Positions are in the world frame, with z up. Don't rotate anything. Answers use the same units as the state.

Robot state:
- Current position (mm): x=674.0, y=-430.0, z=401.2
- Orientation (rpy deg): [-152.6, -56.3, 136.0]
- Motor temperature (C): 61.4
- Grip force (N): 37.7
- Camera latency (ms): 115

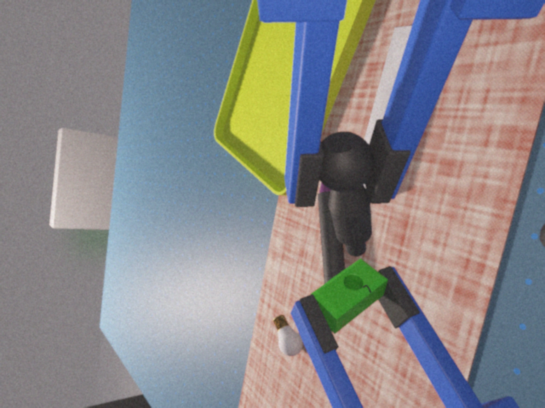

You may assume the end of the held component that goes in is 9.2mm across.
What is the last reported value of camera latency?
115 ms
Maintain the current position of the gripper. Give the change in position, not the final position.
x=0.0, y=0.0, z=0.0
